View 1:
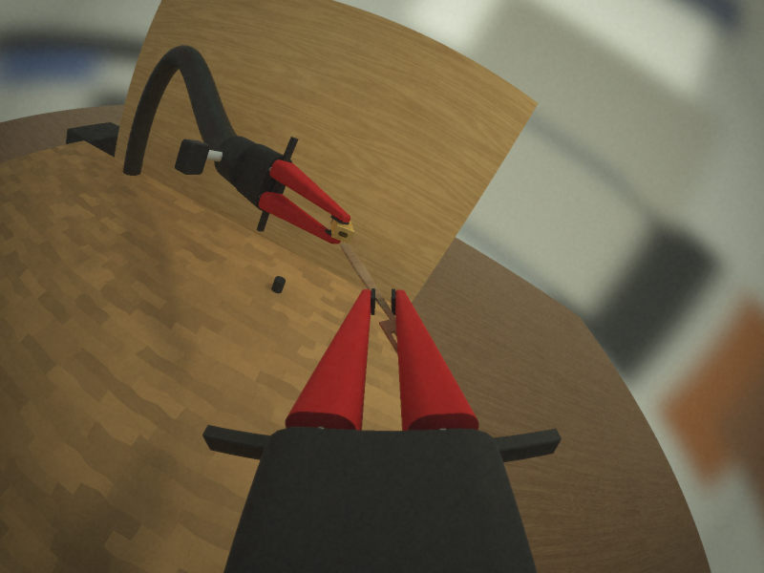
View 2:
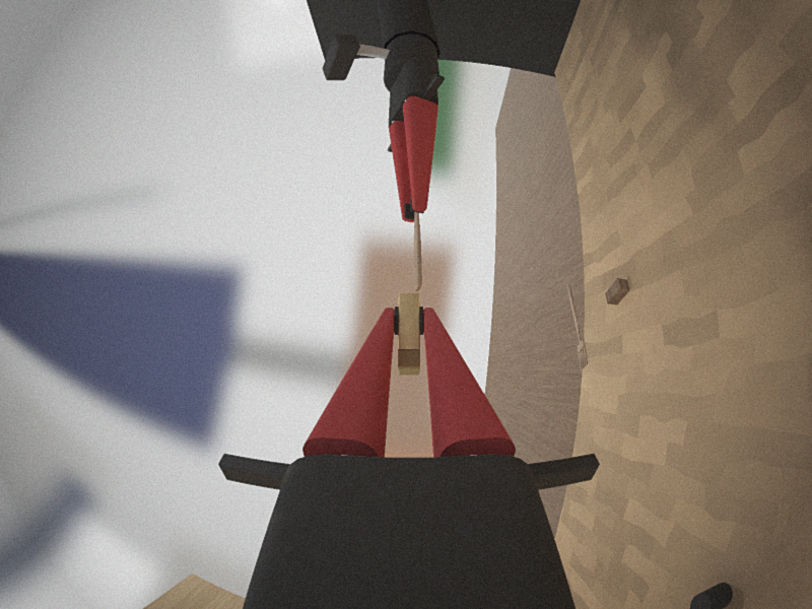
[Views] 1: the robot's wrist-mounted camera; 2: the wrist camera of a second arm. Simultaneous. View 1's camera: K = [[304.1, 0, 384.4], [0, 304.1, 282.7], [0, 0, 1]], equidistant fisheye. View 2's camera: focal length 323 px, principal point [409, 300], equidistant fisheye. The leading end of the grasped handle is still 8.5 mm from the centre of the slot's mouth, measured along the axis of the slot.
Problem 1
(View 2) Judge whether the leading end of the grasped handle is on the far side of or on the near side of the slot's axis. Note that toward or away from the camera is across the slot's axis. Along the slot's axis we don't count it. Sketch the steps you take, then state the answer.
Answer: View 2: leading end at [418, 289], slot at [409, 299]
View 1: leading end at [343, 244], slot at [343, 234]
Let g be the gap along the axis, d the offset away from view 2's camera, and s the offset to the right in view 2
s ≈ 5.9 mm
In view 2 it looks 6.5 mm out along the axis: 0.89 g - 0.46 d + 0.01 s = 6.5
In view 1 it looks -1.4 mm across the axis (right is positive): 0.82 d - 0.57 s = -1.4
Solving: g = 8.5 mm, d = 2.4 mm
Final answer: far side
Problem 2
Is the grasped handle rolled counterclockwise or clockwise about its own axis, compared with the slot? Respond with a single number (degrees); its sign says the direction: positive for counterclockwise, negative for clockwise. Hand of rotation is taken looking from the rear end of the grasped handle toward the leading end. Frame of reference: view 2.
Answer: 25
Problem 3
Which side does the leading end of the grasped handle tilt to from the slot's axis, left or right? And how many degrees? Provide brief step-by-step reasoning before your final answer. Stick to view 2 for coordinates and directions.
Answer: Leading end at [418, 289]
50 mm back along its center line: [417, 240]
If it were straight, that would be at [417, 229]
The difference has a component of 0.2 px right
At about 1.34 px/mm, that's 0.2 / 1.34 = 0.1 mm
Its rear end leans asin(0.1 / 50) = 0° that way
Final answer: 0 degrees
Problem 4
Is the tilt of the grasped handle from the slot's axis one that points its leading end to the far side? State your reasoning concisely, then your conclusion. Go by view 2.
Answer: Leading end at [418, 289]
50 mm back along its center line: [417, 240]
If it were straight, that would be at [417, 229]
The difference has a component of 9.5 px to the far side
At about 0.83 px/mm, that's 9.5 / 0.83 = 11.4 mm
Its rear end leans asin(11.4 / 50) = 13° that way, so its leading end points to the near side
Final answer: no
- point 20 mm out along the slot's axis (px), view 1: [344, 241]
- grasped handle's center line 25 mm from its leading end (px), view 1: [351, 256]
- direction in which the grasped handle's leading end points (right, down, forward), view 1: [-0.38, -0.52, 0.77]
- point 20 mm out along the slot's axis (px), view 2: [409, 272]
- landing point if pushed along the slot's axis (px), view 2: [418, 300]
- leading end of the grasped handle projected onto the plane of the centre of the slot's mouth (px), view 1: [342, 241]
